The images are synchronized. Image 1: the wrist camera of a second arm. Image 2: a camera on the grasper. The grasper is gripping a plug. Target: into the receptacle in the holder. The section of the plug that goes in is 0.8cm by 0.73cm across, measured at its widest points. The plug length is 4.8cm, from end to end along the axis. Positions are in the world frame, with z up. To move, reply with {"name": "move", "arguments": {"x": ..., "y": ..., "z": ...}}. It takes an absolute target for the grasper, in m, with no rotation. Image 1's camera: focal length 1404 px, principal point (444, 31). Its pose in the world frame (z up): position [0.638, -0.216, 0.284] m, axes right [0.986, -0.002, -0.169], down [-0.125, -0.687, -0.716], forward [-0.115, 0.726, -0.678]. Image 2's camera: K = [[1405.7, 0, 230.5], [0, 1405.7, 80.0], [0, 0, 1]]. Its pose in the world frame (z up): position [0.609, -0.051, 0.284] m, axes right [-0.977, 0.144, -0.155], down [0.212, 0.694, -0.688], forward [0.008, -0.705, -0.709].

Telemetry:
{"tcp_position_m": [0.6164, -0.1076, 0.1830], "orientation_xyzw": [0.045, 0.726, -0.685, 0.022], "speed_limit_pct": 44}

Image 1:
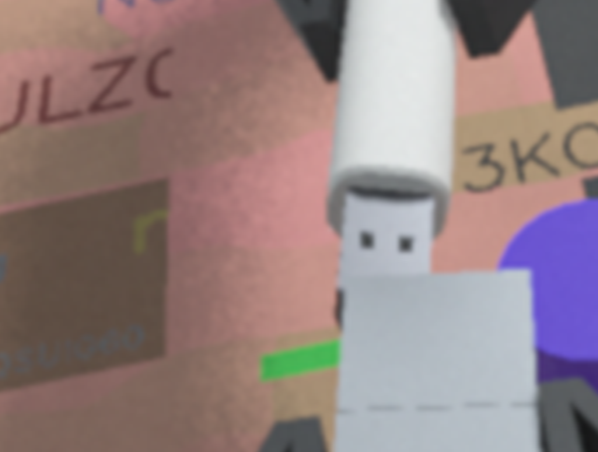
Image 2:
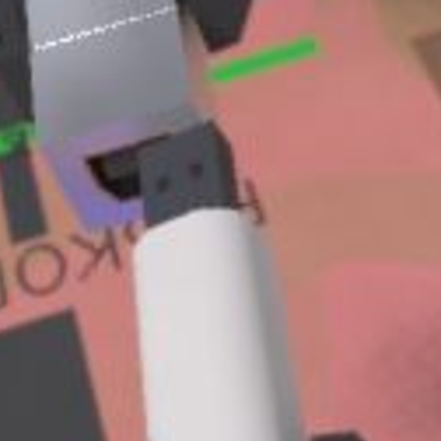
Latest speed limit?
44%

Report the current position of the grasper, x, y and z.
[0.6164, -0.1076, 0.1830]

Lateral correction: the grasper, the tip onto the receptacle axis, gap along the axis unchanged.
{"name": "move", "arguments": {"x": 0.6220, "y": -0.1076, "z": 0.1817}}
